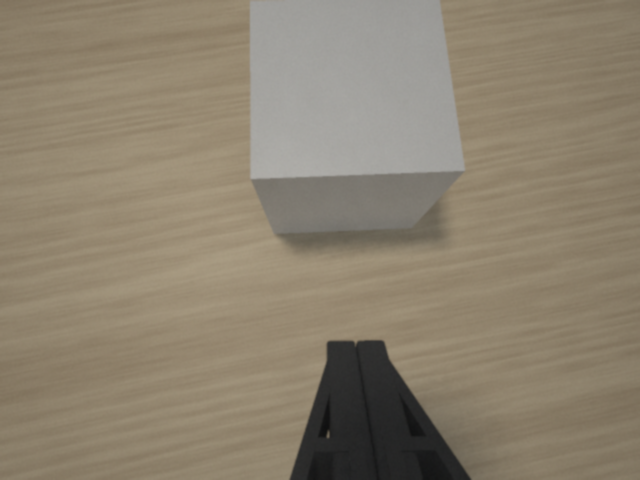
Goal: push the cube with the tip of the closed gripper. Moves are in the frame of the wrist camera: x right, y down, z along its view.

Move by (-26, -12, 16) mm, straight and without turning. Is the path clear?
Yes.

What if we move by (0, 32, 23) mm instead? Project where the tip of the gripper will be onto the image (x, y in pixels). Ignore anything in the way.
(347, 435)

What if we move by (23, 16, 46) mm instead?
(406, 360)

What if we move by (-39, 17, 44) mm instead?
(237, 365)

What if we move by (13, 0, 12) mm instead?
(395, 344)

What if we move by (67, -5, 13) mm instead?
(587, 324)

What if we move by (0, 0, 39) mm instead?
(344, 322)

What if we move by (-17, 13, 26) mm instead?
(294, 372)
